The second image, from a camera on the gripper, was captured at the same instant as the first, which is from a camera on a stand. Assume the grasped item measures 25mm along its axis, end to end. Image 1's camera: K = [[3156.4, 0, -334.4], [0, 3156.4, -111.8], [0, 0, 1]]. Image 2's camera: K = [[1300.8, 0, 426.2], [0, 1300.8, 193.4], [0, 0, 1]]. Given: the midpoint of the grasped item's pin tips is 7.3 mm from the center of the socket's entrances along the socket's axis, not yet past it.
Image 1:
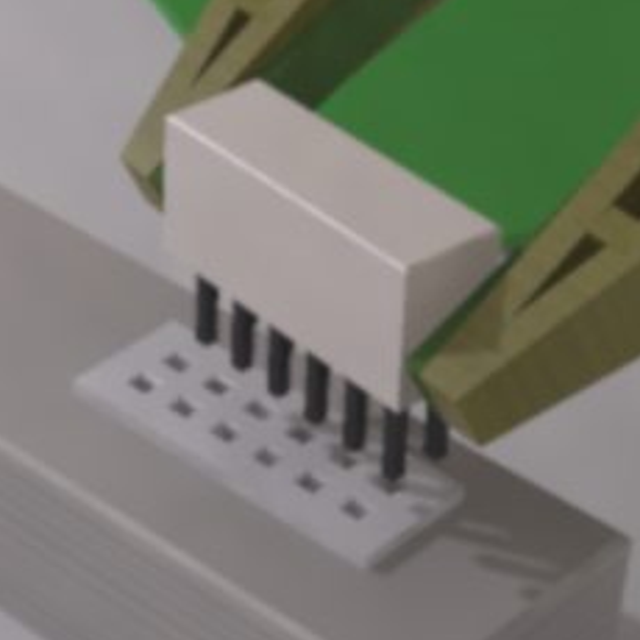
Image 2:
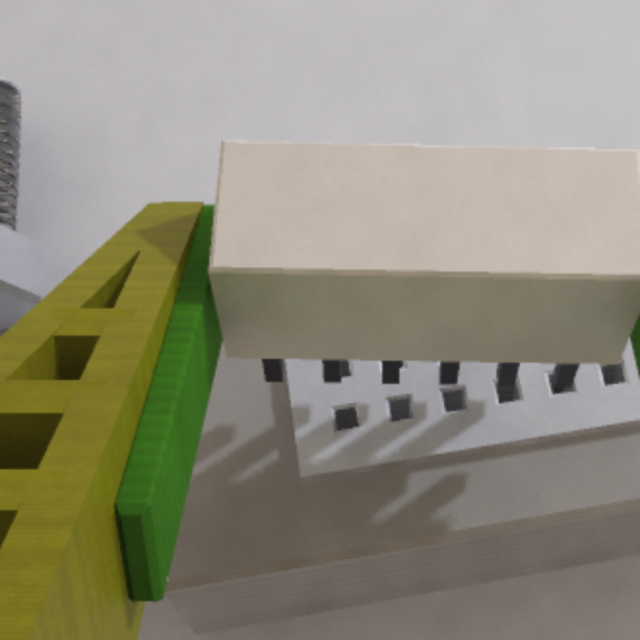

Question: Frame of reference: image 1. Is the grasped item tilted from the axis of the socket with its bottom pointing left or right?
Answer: Right
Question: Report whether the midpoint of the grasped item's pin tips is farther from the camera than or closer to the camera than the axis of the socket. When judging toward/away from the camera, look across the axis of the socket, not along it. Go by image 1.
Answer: Closer
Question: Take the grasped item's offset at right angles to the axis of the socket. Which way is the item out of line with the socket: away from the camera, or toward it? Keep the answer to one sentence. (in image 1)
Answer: It is out of line toward the camera.
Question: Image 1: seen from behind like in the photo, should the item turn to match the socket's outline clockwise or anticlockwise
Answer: anticlockwise
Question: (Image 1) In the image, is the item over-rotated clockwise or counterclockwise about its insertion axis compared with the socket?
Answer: clockwise
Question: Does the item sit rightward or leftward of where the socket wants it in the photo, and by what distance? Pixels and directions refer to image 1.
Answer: Rightward, 4.5 mm
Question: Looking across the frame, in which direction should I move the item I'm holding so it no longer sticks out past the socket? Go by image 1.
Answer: To the left.
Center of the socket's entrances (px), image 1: (264, 432)
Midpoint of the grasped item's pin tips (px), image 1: (317, 396)
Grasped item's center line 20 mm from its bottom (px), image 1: (325, 215)
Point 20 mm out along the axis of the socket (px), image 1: (282, 258)
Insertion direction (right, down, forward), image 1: [0.01, 0.88, 0.47]
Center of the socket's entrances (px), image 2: (475, 369)
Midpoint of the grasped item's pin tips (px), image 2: (419, 350)
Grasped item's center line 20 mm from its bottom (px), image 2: (428, 240)
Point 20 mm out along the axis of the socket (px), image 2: (483, 277)
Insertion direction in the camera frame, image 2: [0.00, 0.49, 0.87]
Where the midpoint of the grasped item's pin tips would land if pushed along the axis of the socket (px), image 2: (419, 380)
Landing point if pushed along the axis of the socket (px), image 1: (310, 458)
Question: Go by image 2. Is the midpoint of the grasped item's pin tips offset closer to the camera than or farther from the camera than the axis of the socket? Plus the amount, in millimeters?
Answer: Closer, 1.3 mm
